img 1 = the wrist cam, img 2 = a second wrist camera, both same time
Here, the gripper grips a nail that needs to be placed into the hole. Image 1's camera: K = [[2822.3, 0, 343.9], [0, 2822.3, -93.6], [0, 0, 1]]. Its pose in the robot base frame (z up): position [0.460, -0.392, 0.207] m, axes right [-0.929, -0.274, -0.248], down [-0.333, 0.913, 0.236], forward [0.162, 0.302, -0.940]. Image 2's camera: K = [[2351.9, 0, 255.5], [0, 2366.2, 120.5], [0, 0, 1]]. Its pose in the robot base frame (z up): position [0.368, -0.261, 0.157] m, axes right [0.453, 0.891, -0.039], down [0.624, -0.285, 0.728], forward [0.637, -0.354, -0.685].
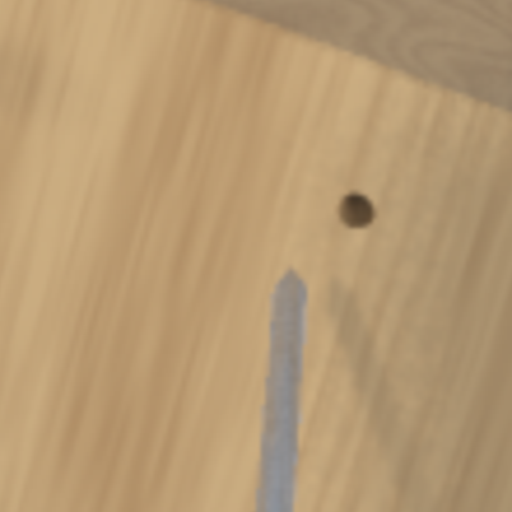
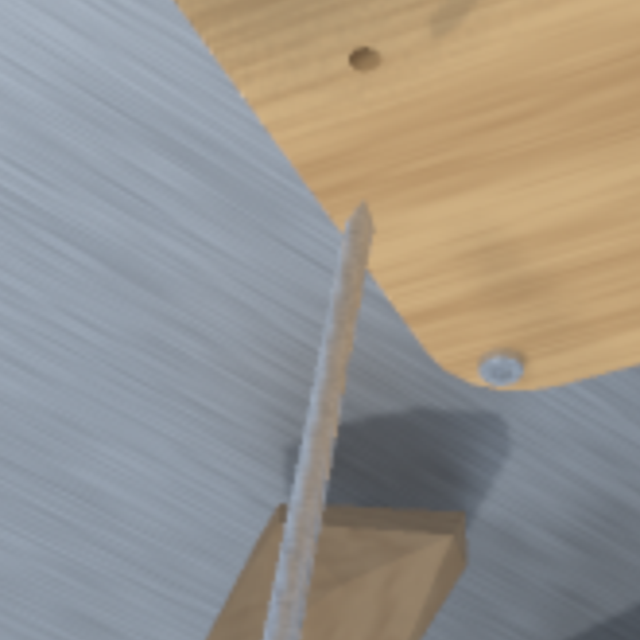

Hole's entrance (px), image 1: (356, 211)
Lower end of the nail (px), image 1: (291, 269)
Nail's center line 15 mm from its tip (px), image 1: (283, 379)
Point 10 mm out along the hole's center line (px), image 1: (318, 263)
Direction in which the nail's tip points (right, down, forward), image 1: [0.01, -0.31, 0.95]
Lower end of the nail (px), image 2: (364, 201)
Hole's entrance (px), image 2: (365, 59)
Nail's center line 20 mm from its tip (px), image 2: (330, 379)
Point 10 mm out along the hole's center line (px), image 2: (364, 157)
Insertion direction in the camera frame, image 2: [0.04, -0.73, 0.68]
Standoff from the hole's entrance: 13 mm
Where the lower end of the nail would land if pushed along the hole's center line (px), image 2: (365, 70)
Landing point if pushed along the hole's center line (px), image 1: (343, 200)
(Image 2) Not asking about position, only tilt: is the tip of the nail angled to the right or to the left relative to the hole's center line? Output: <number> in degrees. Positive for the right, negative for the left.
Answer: 6
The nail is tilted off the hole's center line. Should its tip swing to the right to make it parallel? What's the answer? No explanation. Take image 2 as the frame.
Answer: No
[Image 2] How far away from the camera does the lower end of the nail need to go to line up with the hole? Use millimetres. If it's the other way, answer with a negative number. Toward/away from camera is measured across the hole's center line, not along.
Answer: -1
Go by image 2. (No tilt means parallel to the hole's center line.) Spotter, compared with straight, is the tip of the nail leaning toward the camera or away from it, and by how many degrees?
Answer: Away from the camera, 13°
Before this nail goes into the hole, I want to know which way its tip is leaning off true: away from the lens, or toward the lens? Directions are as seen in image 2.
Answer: Away from the lens
